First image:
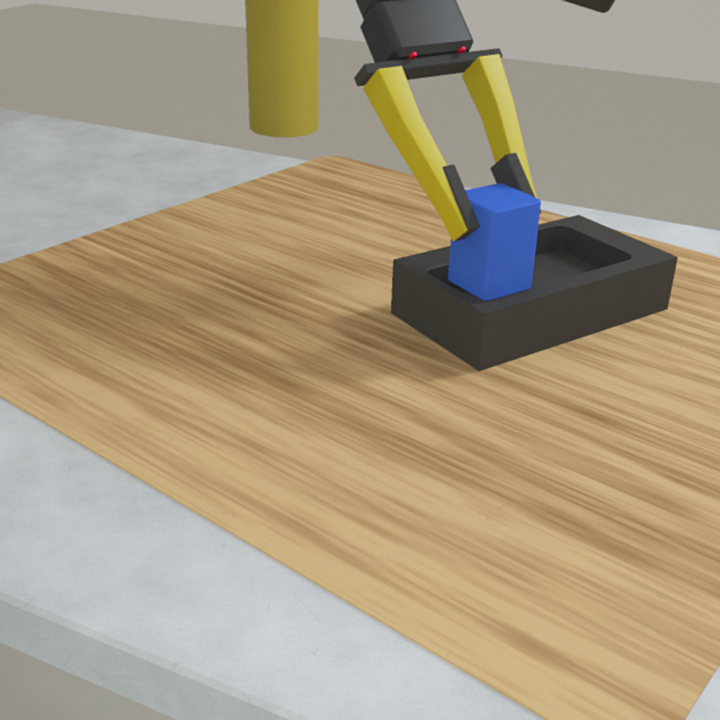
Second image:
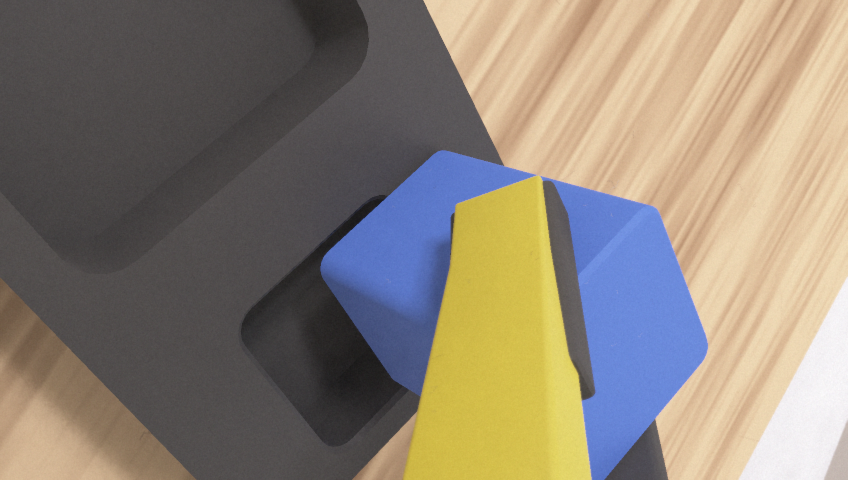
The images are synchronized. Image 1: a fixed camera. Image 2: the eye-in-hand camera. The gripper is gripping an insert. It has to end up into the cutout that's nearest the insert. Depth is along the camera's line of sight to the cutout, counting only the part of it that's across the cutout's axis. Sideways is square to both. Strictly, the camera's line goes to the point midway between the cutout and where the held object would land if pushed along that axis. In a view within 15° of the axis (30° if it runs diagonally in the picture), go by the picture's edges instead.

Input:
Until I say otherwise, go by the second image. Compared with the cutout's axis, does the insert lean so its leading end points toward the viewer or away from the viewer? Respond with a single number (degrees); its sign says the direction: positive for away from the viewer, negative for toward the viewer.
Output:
0
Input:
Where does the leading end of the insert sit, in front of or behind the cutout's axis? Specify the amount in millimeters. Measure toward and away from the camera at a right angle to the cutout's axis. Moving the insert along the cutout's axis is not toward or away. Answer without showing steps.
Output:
Behind, 6.4 mm
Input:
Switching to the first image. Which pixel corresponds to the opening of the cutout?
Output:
[469, 274]
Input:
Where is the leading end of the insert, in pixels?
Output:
[489, 284]
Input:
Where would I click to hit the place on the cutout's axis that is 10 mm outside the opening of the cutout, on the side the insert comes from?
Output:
[470, 258]
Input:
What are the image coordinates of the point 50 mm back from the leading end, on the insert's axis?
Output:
[497, 199]
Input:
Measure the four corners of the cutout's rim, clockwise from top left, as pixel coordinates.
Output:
[423, 269], [474, 256], [516, 279], [464, 293]
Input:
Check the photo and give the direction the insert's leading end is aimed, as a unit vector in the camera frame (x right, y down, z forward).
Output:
[-0.02, 0.87, 0.48]
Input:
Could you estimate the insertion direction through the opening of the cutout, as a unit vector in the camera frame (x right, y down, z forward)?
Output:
[-0.02, 0.87, 0.48]
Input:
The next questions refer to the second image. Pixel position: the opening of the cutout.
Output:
[360, 327]
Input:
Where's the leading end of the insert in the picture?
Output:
[419, 267]
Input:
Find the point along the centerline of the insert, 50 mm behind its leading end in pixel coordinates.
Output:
[611, 351]
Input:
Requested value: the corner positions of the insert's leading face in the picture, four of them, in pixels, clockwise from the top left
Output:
[317, 263], [442, 148], [506, 270], [397, 381]
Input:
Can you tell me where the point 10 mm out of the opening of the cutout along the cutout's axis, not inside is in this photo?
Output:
[390, 344]
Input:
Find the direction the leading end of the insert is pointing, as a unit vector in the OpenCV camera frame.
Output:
[-0.60, -0.24, 0.76]
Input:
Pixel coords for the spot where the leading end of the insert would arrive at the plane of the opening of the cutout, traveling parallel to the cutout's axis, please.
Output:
[419, 267]
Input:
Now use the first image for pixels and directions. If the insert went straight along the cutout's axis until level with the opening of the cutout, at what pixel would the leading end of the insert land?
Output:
[489, 284]
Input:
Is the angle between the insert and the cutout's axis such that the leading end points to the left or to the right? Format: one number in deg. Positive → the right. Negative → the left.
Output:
0
